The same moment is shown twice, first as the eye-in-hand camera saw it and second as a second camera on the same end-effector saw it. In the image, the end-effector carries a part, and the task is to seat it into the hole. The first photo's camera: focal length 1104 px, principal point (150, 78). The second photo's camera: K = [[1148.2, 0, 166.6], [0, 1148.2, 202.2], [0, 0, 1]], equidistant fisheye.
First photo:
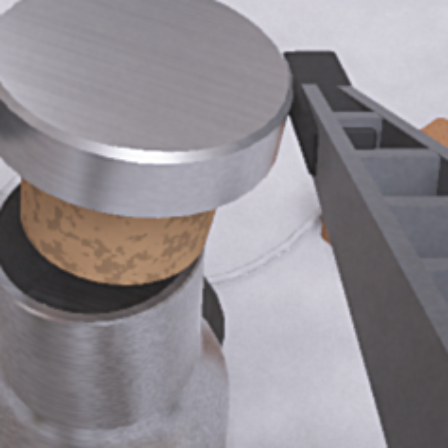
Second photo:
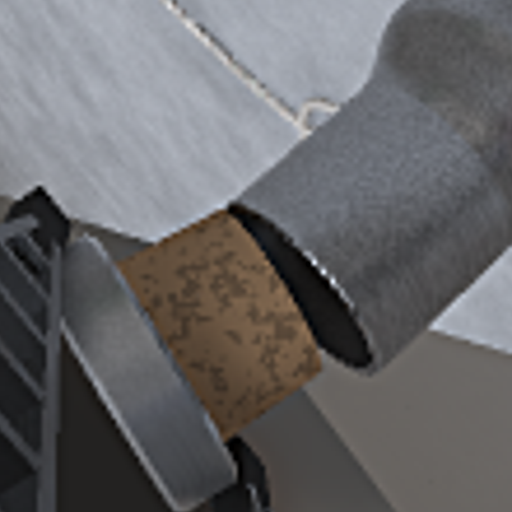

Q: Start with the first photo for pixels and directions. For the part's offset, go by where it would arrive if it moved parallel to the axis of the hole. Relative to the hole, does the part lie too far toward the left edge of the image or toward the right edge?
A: It lies too far toward the right edge.
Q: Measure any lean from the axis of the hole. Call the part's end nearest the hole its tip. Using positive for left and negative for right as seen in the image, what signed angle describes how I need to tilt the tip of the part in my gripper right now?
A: -7.9°
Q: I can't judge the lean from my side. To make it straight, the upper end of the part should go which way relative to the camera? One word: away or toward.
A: toward
